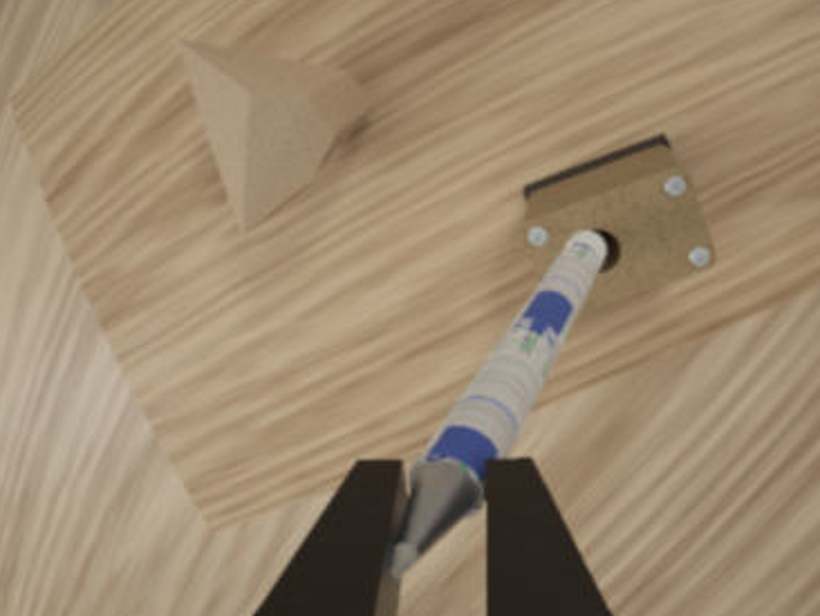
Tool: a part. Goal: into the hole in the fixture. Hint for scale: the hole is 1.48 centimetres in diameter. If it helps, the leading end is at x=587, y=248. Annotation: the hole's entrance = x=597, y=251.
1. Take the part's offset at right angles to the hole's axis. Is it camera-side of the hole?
Yes.

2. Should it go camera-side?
No.

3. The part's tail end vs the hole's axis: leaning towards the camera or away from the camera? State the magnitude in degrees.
2 degrees towards

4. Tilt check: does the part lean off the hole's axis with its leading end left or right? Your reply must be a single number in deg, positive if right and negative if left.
10

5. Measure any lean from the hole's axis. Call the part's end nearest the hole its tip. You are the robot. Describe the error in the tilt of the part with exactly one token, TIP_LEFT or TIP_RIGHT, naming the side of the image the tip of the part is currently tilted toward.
TIP_RIGHT
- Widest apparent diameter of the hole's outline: 47 px
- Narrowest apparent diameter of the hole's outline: 44 px
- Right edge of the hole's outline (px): x=620, y=249
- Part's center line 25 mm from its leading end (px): x=573, y=273
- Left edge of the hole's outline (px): x=574, y=253
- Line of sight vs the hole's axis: 18 degrees
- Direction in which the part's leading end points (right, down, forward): [0.29, -0.36, 0.89]
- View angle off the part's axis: 19 degrees
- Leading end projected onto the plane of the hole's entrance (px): x=587, y=247
